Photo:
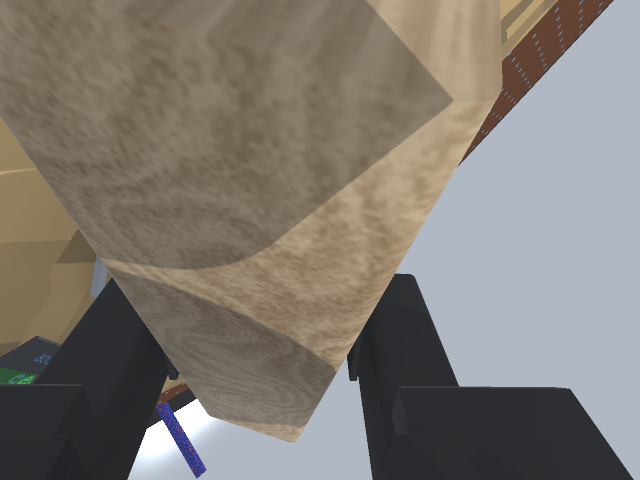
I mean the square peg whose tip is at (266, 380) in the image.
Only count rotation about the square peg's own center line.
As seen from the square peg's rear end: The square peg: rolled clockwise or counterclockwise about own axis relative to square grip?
Clockwise
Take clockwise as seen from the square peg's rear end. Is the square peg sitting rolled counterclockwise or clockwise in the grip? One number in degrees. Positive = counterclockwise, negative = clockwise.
-16
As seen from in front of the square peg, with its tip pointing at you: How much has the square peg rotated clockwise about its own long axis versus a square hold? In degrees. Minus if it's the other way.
-16
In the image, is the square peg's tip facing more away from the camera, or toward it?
Away
